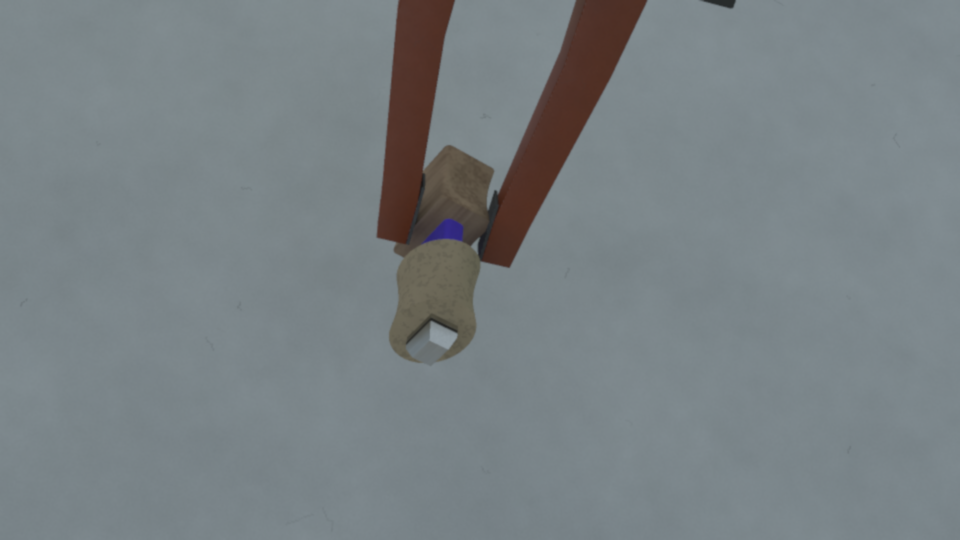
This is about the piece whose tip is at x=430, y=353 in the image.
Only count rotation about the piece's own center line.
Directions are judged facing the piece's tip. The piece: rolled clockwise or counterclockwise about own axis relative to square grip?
Clockwise
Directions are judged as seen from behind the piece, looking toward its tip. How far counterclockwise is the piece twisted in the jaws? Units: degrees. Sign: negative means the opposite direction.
19.2
